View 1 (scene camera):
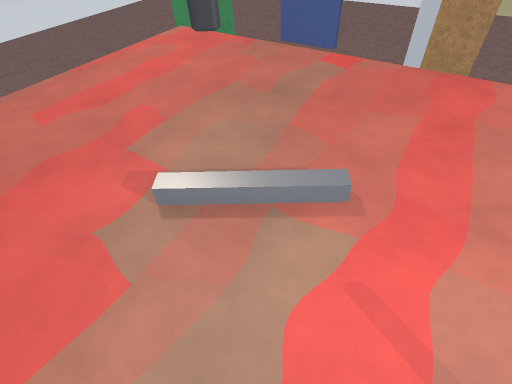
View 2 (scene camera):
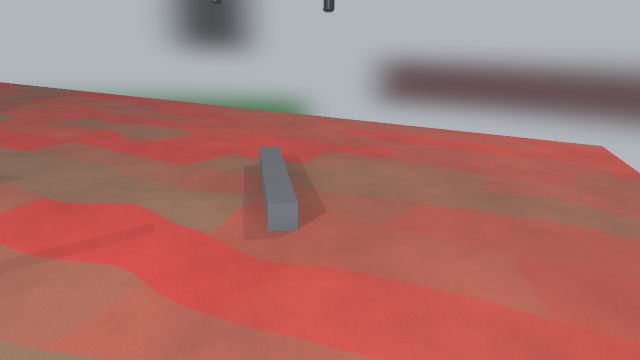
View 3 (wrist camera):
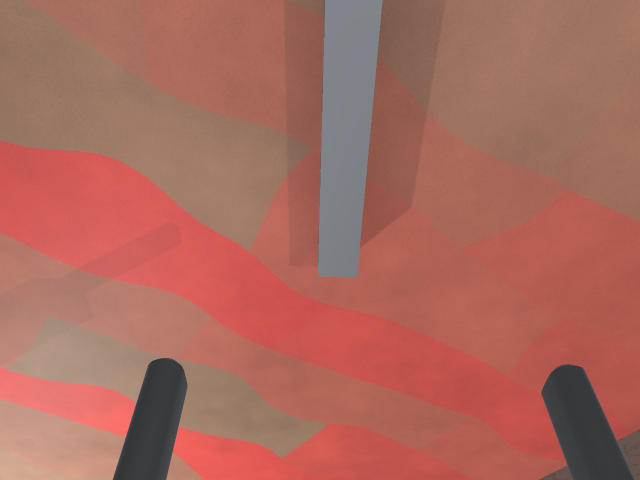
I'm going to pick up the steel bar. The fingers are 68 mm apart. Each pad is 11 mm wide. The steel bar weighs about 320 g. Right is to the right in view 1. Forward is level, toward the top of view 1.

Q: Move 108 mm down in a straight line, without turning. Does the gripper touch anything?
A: No
